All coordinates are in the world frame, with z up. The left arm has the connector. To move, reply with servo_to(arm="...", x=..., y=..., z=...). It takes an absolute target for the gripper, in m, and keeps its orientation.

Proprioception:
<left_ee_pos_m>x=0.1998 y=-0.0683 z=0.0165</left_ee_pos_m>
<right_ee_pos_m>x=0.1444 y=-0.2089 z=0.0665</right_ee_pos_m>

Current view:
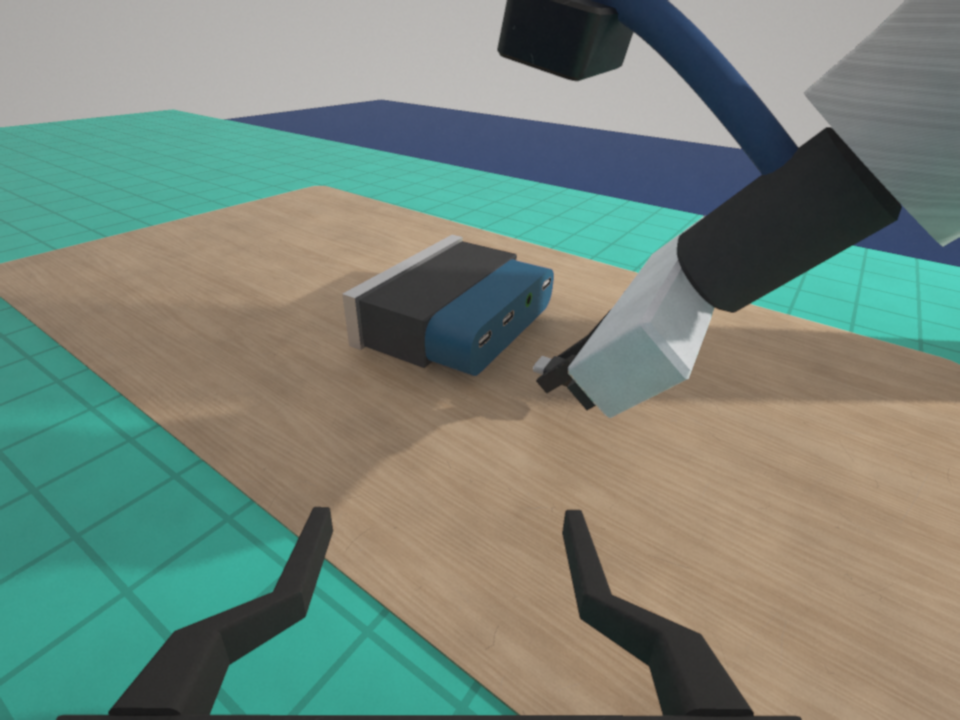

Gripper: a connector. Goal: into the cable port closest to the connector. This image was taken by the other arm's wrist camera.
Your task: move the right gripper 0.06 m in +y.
servo_to(arm="right", x=0.1444, y=-0.1489, z=0.0665)
